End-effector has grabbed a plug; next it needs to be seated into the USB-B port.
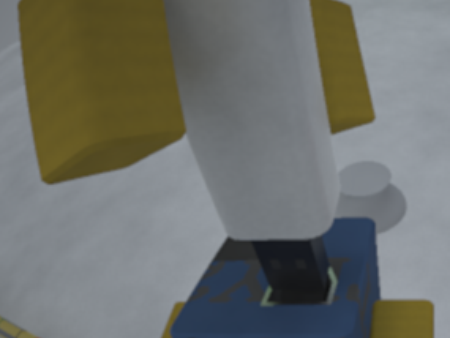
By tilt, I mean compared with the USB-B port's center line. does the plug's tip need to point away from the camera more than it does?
no
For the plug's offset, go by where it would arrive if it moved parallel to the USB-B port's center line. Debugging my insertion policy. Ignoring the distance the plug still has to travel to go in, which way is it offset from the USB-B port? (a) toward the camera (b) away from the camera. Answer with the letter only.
b
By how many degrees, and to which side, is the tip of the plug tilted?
6° to the right
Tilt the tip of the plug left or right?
Left
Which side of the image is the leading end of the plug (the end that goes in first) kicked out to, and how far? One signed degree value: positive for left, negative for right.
-6°
